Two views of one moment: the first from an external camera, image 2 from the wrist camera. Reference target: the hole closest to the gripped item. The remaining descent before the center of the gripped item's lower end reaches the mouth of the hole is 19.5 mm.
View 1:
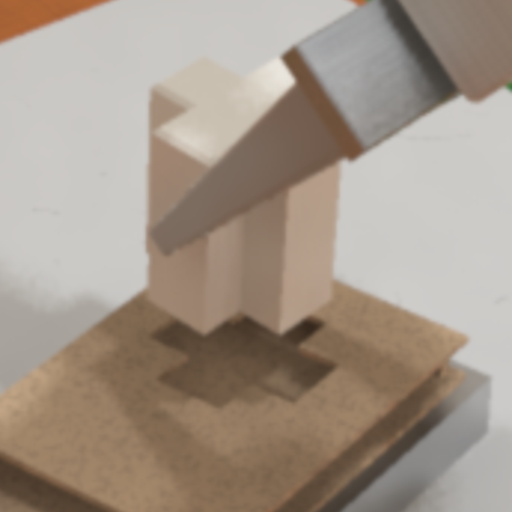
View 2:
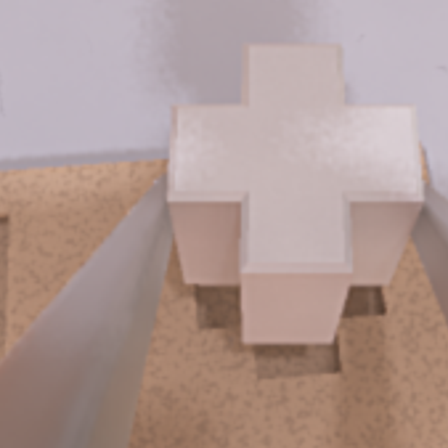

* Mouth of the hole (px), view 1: (242, 350)
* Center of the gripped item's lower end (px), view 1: (237, 280)
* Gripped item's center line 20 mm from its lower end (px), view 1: (241, 207)
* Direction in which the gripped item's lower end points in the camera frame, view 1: [-0.03, 0.81, 0.58]
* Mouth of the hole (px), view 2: (288, 282)
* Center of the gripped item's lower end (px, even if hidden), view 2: (286, 245)
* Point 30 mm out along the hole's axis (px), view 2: (298, 226)
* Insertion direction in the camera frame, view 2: [-0.02, 0.52, 0.85]
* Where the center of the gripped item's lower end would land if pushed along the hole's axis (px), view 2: (280, 280)
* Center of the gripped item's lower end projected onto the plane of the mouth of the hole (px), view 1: (236, 353)
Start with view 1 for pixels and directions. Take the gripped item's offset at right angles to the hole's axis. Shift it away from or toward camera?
Away
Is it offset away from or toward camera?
Toward
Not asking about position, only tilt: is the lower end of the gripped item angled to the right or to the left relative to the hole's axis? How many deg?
Left, 1.5°
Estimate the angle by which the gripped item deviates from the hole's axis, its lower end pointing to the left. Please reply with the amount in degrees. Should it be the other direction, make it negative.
+1.5
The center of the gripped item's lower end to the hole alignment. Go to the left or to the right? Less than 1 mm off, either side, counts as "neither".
Right
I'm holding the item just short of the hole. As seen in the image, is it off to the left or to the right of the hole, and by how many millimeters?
To the left, 1.4 mm
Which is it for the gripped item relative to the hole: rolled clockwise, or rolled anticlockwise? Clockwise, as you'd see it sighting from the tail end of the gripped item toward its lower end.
Clockwise
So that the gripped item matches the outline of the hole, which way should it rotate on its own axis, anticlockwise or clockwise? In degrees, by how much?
Anticlockwise, 5.9°
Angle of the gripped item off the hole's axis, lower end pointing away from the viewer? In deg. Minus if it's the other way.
+4.2
